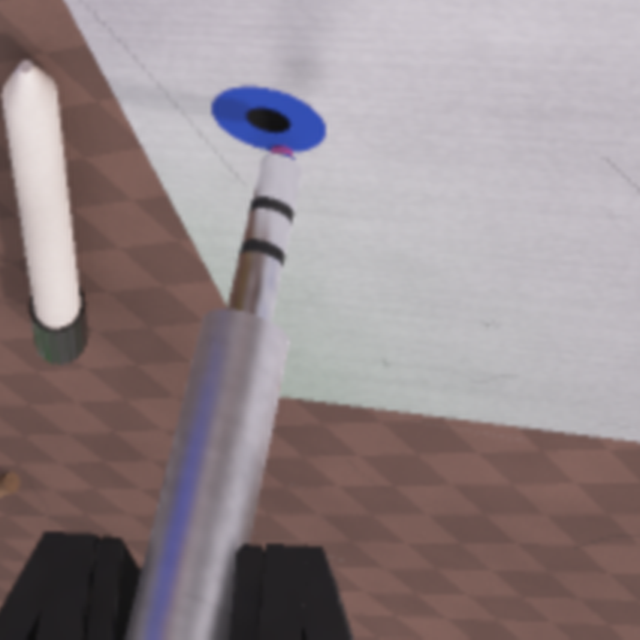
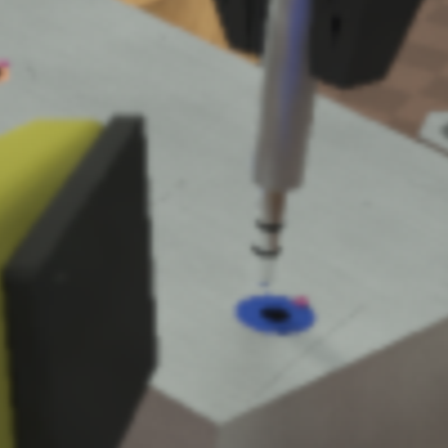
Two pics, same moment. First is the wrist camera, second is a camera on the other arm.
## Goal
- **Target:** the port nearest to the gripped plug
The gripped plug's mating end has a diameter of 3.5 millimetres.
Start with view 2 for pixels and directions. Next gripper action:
Shift the gripped plug 0.002 m right and 0.001 m towards the camera. Then slide it straight in.
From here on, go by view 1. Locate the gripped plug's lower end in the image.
(282, 160)
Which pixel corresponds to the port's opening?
(268, 120)
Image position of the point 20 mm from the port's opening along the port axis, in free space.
(217, 361)
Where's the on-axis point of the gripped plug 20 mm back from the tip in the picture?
(227, 414)
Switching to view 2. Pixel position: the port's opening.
(275, 314)
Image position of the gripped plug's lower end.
(262, 281)
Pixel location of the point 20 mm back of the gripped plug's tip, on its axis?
(282, 133)
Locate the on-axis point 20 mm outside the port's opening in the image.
(293, 167)
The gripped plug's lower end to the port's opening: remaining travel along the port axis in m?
0.004 m
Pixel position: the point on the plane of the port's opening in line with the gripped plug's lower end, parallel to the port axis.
(258, 309)
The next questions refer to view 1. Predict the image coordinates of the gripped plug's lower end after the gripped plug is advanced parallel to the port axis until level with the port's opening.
(291, 117)
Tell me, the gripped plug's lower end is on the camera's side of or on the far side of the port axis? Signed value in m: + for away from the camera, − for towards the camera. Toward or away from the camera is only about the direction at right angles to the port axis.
-0.001
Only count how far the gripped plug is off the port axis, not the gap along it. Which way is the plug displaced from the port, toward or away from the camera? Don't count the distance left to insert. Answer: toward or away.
toward
